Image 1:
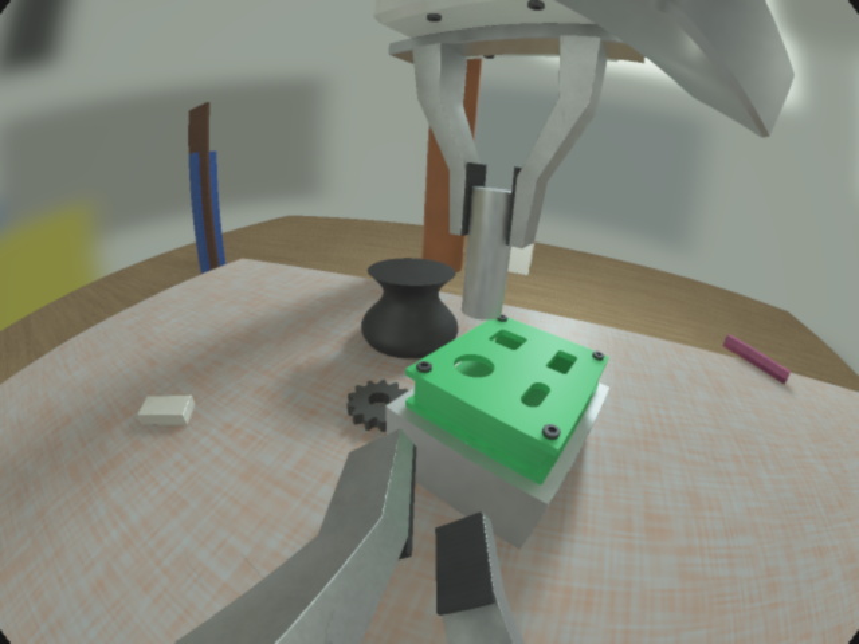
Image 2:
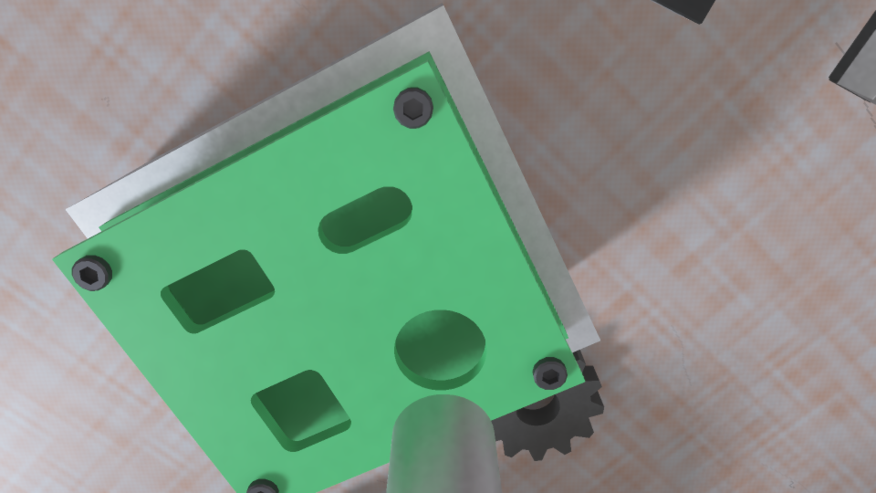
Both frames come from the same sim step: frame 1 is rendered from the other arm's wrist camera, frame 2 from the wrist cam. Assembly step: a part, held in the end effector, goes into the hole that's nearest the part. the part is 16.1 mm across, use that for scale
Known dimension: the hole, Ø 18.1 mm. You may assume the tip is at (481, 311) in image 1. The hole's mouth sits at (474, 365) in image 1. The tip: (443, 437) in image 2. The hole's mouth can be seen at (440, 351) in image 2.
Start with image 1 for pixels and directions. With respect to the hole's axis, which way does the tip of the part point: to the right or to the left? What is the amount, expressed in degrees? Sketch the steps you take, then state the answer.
Tip at (481, 311)
30 mm back along its center line: (490, 236)
If it were straight, that would be at (490, 236)
The difference has a component of 0.1 px to the left
At about 2.74 px/mm, that's 0.1 / 2.74 = 0.0 mm
Its tail end leans asin(0.0 / 30) = 0° that way
=> 0°
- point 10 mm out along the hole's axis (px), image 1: (477, 345)
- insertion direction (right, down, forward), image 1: [-0.06, 0.89, 0.45]
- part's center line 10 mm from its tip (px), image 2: (443, 482)
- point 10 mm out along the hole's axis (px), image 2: (440, 380)
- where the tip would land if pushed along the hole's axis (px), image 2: (442, 350)
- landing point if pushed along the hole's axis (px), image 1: (473, 365)
